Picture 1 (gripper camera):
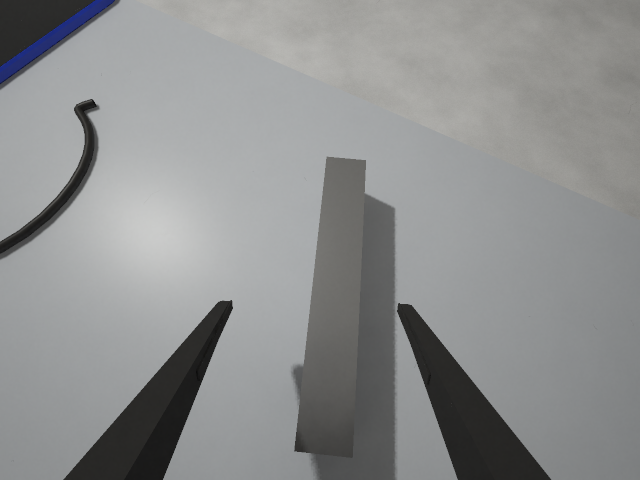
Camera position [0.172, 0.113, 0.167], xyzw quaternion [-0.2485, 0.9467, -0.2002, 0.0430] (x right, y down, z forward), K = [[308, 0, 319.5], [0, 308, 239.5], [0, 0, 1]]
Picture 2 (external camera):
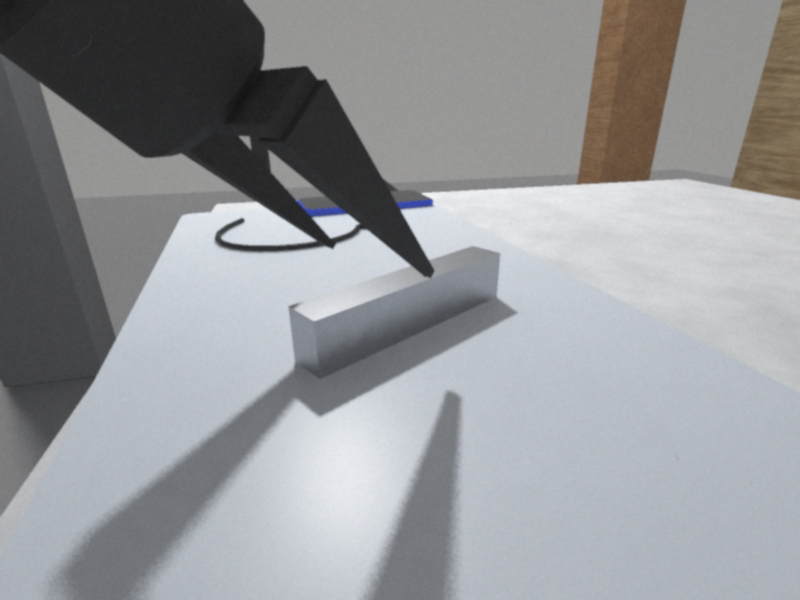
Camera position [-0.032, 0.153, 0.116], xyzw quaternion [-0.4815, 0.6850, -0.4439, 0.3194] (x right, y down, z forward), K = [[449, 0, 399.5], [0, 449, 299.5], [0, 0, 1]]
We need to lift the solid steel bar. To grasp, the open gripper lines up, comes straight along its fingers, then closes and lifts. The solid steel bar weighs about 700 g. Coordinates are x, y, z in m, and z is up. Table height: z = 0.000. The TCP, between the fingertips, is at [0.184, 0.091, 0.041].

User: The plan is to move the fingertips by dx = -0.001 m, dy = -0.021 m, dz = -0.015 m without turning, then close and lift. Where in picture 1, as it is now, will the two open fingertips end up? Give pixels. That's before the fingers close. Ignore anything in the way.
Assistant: [267, 273] and [408, 276]

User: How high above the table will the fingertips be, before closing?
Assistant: 0.026 m

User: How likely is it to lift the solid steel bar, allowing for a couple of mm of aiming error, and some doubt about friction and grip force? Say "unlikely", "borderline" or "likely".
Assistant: likely

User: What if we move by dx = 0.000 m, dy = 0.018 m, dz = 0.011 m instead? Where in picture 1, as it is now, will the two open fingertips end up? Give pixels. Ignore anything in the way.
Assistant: [195, 342] and [386, 345]

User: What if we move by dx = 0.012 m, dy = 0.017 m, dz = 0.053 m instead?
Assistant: [92, 293] and [376, 299]

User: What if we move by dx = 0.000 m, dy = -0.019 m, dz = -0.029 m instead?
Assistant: [267, 284] and [398, 286]
